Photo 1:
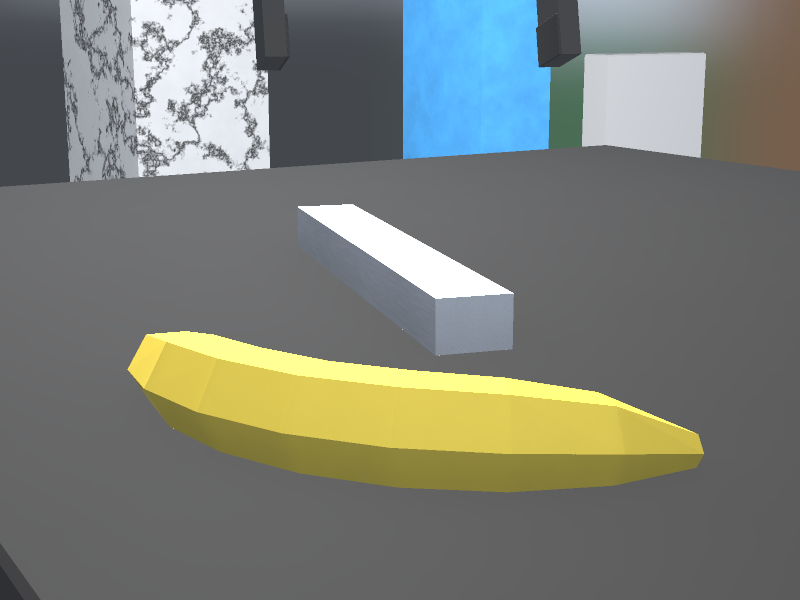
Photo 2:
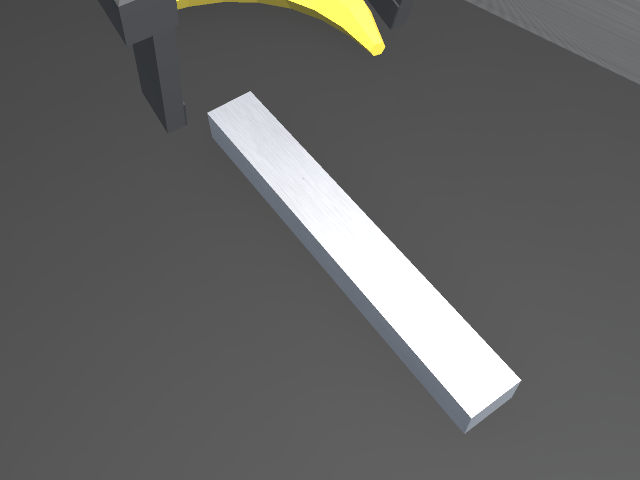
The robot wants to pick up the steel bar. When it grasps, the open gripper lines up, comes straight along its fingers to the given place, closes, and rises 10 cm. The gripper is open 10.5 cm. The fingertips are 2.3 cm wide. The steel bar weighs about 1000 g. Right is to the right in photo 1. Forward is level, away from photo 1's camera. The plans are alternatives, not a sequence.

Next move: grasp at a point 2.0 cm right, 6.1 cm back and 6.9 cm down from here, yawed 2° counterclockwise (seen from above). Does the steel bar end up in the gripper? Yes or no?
No

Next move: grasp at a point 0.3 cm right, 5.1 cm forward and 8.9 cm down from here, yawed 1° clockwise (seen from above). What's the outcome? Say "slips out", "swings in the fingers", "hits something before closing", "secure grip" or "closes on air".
secure grip

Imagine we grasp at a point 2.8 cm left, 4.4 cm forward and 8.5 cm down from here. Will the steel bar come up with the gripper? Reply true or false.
true
